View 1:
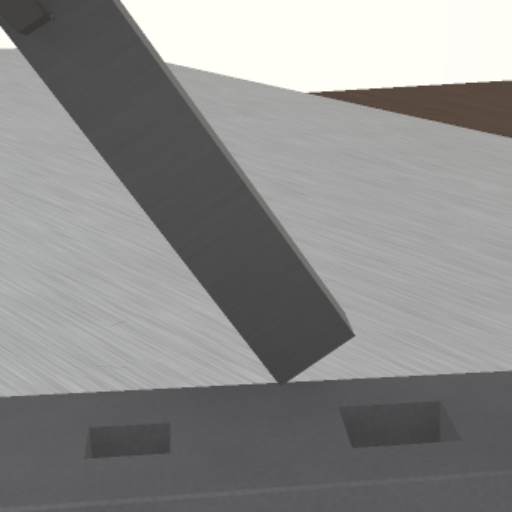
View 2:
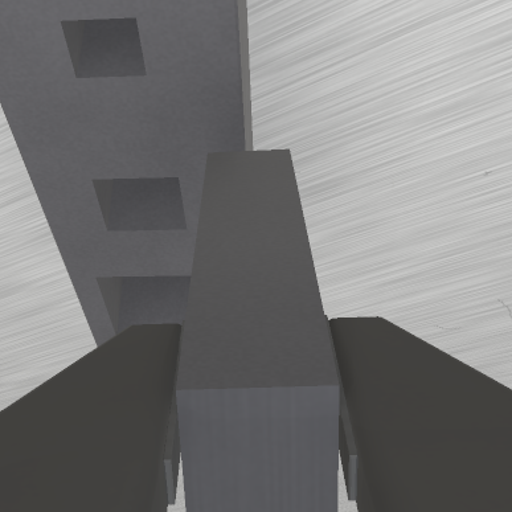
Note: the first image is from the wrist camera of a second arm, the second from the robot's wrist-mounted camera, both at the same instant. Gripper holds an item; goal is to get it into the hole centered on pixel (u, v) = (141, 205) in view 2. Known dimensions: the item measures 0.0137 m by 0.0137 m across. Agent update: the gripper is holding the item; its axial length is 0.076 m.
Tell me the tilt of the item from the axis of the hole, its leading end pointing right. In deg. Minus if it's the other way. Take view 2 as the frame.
+2
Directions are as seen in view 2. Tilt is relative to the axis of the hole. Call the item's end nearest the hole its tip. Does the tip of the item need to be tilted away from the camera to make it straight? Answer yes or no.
no
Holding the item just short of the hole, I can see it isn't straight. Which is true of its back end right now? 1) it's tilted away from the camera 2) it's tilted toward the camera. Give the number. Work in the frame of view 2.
2
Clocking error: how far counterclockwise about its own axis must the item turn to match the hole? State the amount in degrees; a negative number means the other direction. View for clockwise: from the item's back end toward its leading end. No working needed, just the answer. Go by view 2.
0
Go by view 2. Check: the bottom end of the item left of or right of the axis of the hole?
Right
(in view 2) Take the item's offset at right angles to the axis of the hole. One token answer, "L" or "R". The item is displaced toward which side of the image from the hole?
R
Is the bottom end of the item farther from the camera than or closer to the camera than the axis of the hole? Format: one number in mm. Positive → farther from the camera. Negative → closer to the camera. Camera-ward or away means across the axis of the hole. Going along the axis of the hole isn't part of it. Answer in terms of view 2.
-12.4
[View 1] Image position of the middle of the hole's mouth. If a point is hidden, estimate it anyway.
[398, 423]
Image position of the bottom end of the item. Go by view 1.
[313, 348]
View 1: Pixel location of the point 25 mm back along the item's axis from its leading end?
[215, 216]
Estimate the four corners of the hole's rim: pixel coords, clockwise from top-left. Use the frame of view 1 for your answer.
[338, 406], [440, 401], [462, 440], [352, 448]
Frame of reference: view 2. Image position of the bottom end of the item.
[249, 190]
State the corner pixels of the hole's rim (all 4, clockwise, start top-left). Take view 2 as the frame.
[91, 179], [178, 177], [187, 229], [107, 231]
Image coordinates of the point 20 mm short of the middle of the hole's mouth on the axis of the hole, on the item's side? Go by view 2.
[132, 296]
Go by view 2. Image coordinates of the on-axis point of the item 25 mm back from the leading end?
[251, 243]
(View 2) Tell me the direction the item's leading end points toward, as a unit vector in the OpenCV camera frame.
[0.04, -0.42, 0.91]
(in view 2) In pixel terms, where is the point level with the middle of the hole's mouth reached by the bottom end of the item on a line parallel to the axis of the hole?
[250, 167]
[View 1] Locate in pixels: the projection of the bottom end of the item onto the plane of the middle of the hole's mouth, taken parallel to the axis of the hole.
[314, 378]
